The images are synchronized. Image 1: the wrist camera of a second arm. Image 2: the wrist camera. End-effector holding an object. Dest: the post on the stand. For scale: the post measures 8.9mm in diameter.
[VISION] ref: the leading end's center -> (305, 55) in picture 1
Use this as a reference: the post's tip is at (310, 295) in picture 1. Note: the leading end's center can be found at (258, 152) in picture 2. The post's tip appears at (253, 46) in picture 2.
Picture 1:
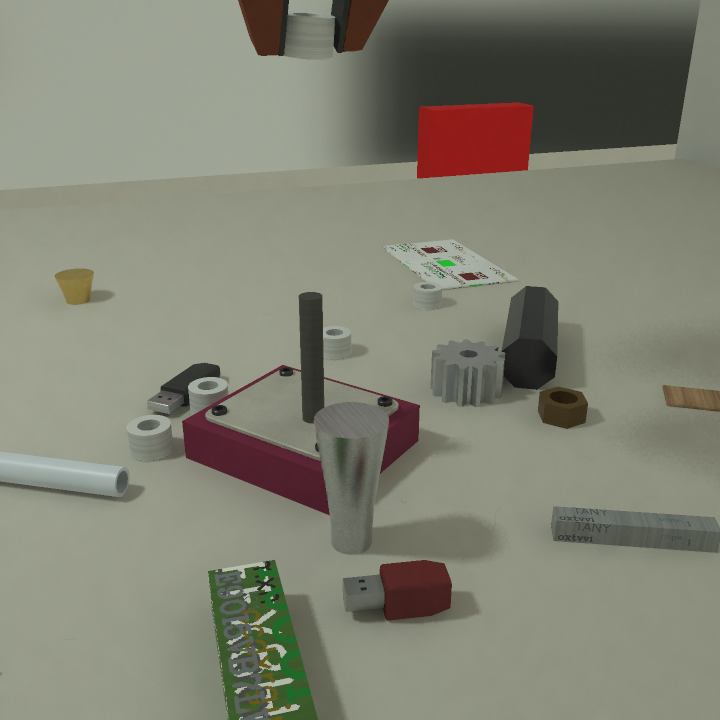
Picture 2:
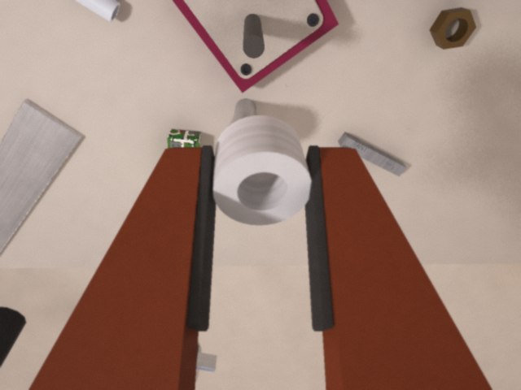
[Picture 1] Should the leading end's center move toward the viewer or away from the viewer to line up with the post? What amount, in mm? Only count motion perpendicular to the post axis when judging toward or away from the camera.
1 mm away

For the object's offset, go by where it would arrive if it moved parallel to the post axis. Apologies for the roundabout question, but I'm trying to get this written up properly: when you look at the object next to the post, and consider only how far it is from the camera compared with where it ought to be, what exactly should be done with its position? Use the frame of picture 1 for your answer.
Move it farther from the camera

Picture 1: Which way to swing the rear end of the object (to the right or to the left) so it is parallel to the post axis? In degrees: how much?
4.1° left

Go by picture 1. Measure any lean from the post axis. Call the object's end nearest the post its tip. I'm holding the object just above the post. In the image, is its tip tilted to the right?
No

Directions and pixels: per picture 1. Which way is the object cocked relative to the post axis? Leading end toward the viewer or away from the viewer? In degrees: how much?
5.0° away

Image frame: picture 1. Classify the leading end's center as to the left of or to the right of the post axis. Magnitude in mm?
0 mm
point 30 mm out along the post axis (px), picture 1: (308, 216)
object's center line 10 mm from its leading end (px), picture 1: (307, 22)
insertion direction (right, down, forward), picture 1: [0.00, 0.91, 0.41]
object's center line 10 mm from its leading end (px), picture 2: (261, 184)
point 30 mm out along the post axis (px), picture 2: (254, 68)
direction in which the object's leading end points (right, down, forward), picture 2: [-0.07, -0.68, 0.73]
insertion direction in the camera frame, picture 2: [-0.03, -0.60, 0.80]
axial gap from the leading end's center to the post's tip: 84 mm
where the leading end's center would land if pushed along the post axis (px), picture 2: (253, 50)
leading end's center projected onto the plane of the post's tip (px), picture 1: (311, 297)
